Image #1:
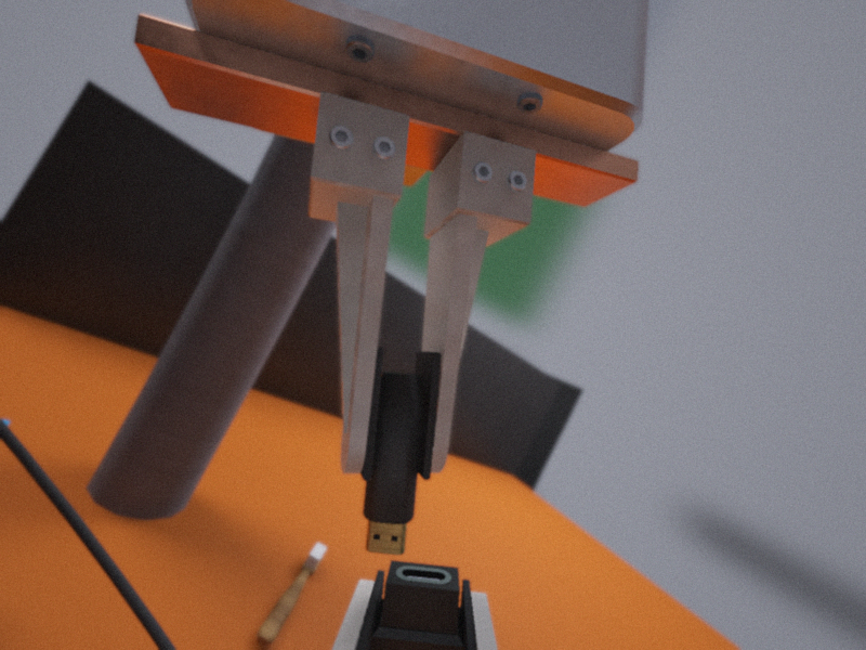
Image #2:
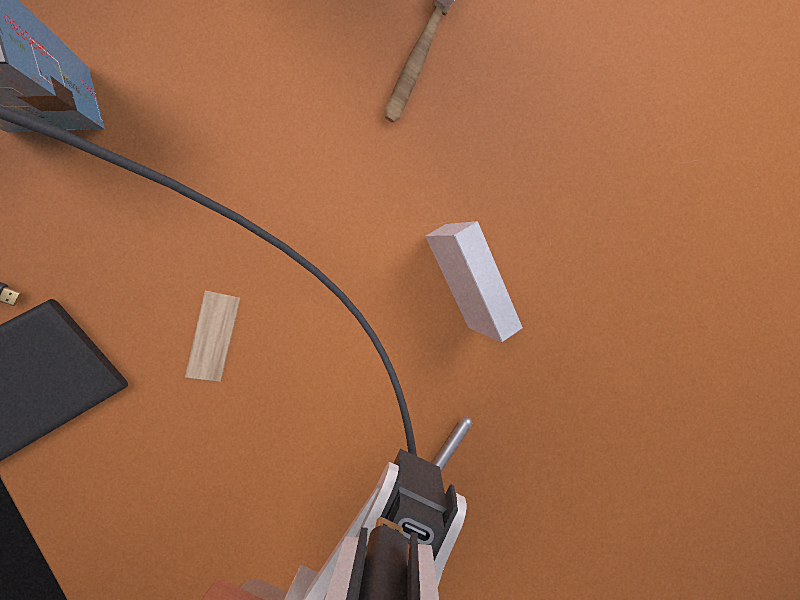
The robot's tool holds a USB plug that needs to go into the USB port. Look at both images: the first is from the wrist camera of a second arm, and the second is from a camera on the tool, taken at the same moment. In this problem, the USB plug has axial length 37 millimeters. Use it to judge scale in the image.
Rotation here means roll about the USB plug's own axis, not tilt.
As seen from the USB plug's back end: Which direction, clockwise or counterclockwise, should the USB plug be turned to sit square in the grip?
Counterclockwise
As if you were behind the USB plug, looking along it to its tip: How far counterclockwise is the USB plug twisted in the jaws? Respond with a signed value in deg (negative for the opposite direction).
-20
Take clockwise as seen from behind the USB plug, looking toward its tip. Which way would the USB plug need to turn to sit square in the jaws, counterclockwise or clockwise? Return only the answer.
Counterclockwise
